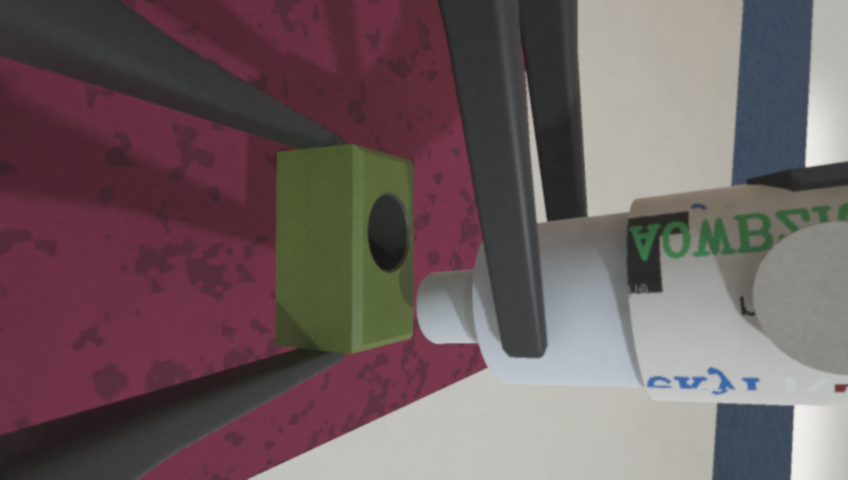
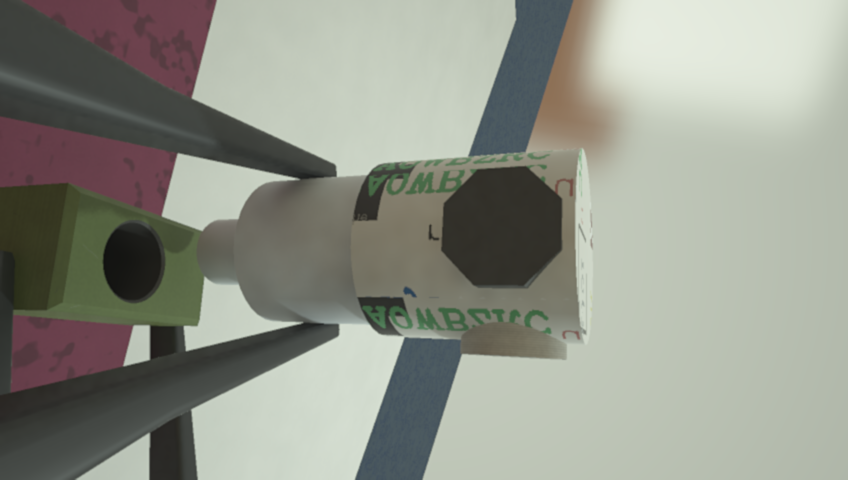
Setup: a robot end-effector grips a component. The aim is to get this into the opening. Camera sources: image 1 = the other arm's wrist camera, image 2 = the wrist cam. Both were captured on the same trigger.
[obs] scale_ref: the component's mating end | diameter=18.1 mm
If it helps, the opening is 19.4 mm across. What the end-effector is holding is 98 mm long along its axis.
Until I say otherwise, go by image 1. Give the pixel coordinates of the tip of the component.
(433, 307)
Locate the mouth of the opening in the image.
(390, 232)
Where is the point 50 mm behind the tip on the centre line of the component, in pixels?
(637, 297)
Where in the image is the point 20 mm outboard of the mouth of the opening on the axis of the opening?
(461, 231)
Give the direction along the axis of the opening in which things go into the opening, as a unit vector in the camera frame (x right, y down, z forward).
[-0.88, 0.01, 0.48]
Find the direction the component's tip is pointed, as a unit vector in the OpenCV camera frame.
[-0.86, 0.10, 0.50]
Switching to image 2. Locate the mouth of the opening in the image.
(136, 261)
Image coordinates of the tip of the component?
(218, 252)
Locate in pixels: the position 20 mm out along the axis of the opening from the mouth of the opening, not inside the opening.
(206, 260)
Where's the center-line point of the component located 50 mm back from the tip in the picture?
(383, 249)
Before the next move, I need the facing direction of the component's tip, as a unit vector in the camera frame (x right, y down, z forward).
[-0.94, 0.02, 0.35]
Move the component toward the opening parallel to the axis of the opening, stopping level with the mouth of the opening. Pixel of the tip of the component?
(189, 252)
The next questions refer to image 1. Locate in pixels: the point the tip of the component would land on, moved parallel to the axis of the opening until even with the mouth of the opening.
(401, 305)
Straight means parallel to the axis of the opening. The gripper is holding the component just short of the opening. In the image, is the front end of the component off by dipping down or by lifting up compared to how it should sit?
down
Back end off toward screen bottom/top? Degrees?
Toward screen top, 5°
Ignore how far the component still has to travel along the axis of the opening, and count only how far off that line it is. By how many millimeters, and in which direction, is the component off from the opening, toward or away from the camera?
7 mm away from the camera
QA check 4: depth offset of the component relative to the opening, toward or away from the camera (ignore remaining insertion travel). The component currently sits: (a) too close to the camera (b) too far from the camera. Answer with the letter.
b
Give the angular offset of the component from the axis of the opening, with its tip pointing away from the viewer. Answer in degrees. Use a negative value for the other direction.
2
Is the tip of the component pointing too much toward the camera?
No
